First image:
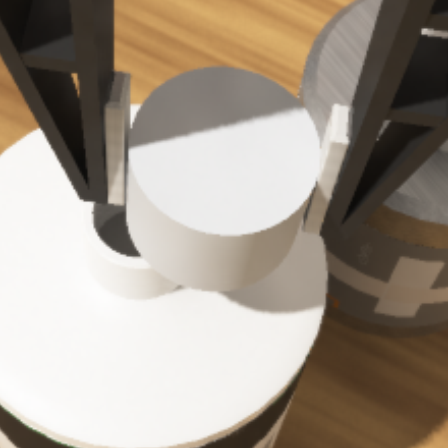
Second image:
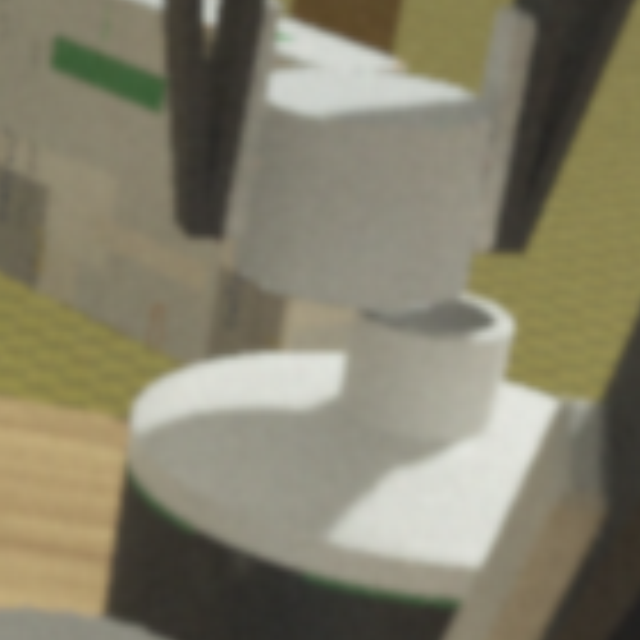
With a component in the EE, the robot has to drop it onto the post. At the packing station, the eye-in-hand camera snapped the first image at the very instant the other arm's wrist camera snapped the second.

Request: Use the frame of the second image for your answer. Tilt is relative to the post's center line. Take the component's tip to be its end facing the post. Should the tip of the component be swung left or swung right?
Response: It should be swung left.
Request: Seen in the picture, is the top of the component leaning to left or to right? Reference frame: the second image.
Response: left
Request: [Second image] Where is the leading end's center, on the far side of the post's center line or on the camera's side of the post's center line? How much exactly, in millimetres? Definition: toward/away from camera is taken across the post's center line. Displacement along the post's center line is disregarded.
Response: 3 mm to the camera's side
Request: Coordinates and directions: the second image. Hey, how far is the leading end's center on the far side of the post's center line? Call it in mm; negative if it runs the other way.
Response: -3
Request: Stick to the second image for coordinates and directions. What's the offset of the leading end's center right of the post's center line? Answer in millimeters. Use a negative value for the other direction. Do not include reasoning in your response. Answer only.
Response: -8
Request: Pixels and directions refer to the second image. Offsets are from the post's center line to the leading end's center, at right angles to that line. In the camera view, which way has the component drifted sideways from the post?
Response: To the left
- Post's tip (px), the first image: (140, 215)
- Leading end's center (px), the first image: (212, 213)
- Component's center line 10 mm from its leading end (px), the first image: (220, 172)
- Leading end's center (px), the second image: (348, 275)
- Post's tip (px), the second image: (433, 311)
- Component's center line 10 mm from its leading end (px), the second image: (364, 161)
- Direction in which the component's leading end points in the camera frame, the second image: [-0.08, 0.90, 0.43]
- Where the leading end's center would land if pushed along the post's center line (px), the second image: (342, 307)
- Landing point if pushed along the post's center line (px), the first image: (210, 224)
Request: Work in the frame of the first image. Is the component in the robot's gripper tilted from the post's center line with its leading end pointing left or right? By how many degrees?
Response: 1° left
